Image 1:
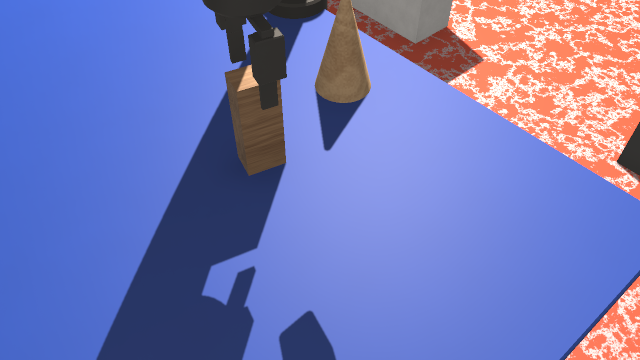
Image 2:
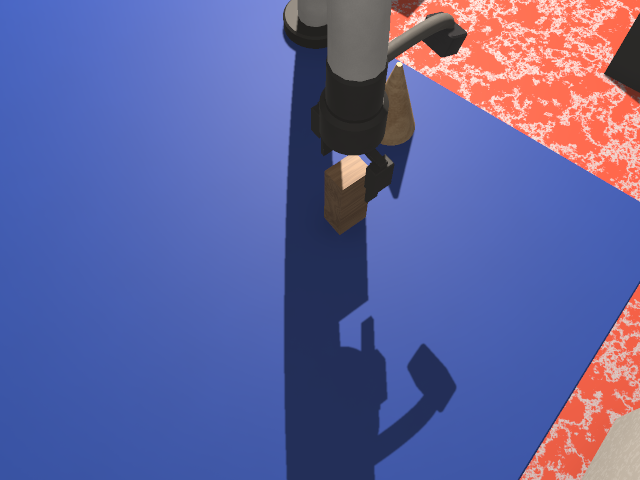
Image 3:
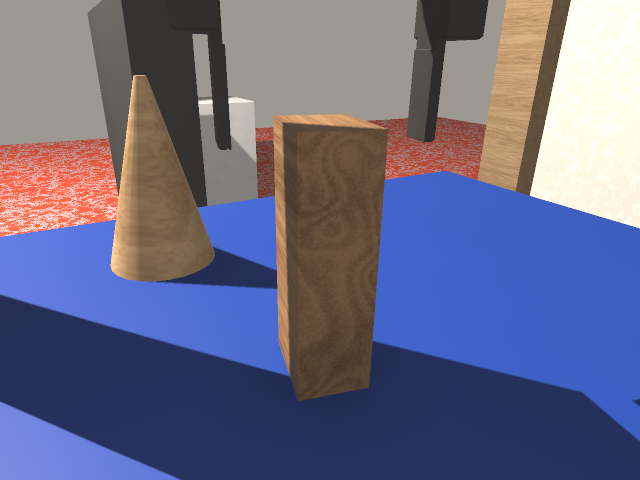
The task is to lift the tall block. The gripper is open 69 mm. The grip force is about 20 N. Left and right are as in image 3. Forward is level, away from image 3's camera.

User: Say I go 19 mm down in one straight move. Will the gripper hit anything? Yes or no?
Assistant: No
